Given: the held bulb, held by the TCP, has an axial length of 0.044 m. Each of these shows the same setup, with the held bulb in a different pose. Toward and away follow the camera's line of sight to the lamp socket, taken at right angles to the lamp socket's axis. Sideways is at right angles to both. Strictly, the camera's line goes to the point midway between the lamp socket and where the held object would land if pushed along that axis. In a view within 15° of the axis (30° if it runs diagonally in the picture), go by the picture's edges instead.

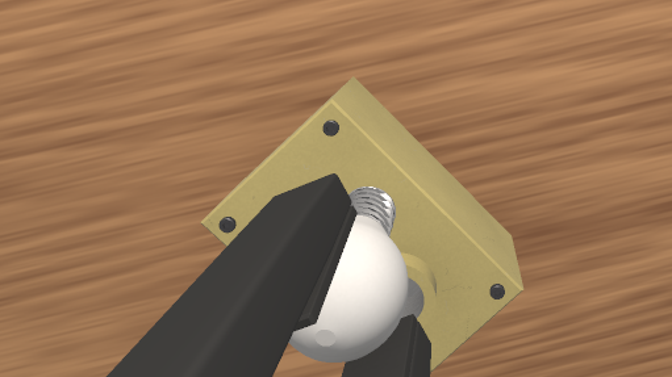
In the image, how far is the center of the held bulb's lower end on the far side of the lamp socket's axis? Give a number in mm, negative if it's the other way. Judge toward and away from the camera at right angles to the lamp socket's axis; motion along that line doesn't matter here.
-25.9

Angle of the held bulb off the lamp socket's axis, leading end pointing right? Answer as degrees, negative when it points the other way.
1
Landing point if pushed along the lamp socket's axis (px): (371, 202)

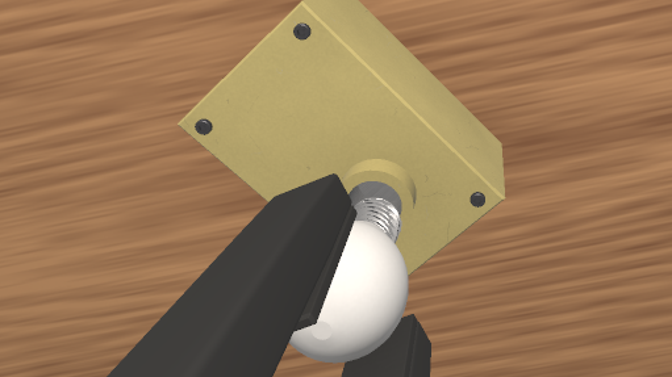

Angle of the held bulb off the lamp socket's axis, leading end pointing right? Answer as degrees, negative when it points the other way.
5
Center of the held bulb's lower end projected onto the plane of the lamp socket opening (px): (380, 207)

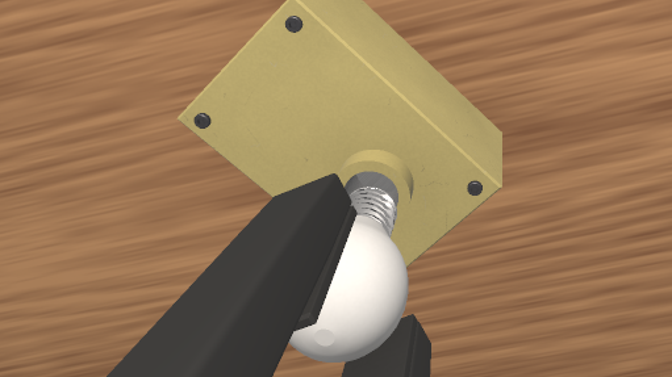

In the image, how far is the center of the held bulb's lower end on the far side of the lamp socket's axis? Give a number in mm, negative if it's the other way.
-1.6

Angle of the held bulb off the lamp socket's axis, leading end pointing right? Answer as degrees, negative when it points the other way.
-1
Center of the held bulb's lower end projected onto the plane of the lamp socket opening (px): (377, 192)

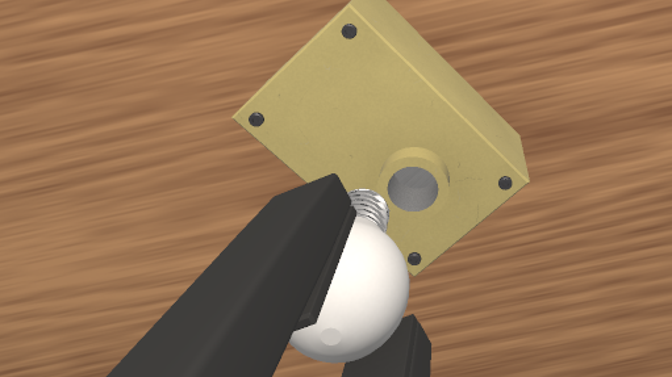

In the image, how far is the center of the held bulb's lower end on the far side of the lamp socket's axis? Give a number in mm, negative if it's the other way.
-3.4

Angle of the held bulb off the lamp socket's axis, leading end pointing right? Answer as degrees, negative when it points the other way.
-2
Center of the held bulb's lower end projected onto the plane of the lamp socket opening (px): (375, 171)

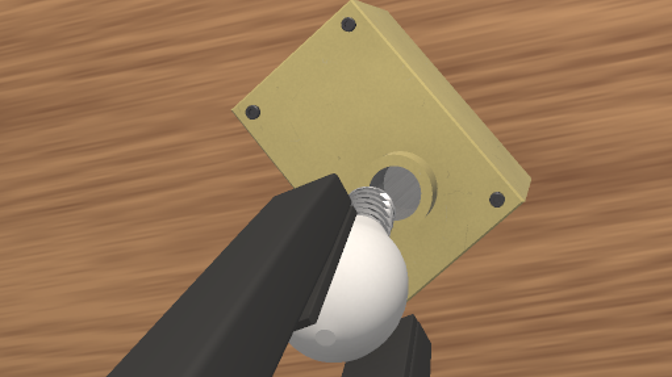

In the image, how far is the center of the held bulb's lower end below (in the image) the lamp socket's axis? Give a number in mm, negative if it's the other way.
1.6

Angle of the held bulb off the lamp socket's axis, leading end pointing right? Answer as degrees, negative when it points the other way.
-7
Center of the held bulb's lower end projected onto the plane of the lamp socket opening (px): (383, 198)

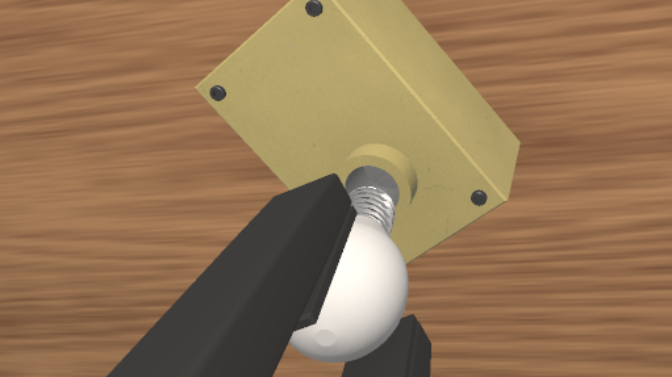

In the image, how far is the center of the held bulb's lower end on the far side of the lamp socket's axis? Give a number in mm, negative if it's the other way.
1.0

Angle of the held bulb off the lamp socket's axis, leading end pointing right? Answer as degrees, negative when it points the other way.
-7
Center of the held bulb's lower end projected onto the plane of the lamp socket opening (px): (376, 197)

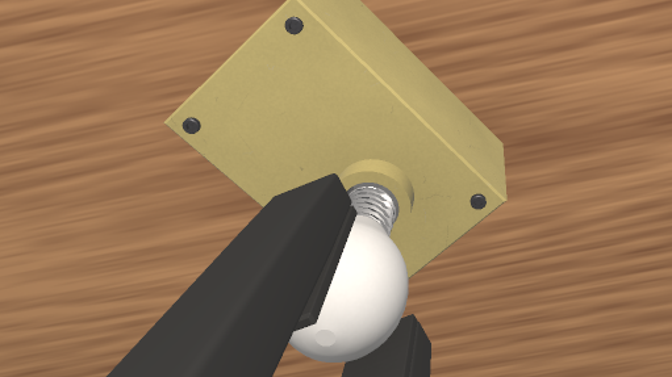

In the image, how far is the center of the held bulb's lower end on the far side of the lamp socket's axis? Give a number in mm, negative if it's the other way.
0.0

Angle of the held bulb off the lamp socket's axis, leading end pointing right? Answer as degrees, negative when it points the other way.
0
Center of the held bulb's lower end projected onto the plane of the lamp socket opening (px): (369, 208)

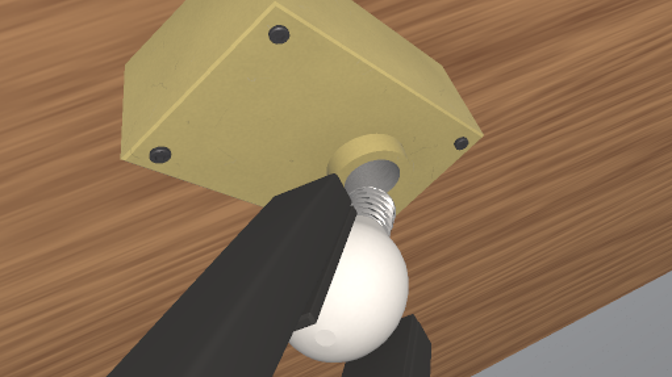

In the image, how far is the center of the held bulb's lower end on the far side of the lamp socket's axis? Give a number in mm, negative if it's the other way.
1.9

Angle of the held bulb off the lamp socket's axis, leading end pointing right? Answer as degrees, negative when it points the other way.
20
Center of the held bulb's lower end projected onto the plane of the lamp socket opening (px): (362, 189)
